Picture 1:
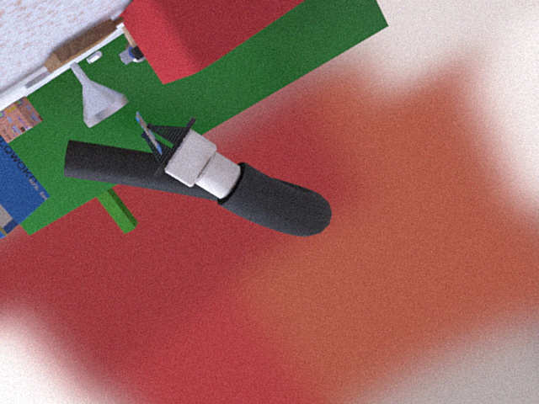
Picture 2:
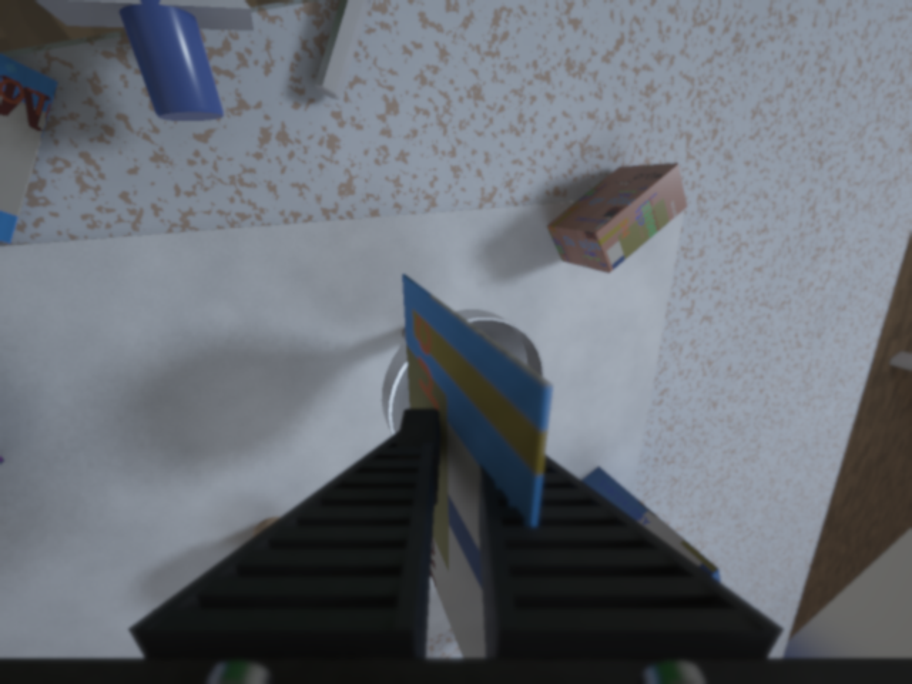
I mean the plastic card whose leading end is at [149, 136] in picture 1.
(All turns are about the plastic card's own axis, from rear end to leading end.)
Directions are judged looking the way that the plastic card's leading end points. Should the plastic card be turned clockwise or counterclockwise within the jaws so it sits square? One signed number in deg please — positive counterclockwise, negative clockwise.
-23.7
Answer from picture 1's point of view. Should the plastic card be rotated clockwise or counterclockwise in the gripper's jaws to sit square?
counterclockwise
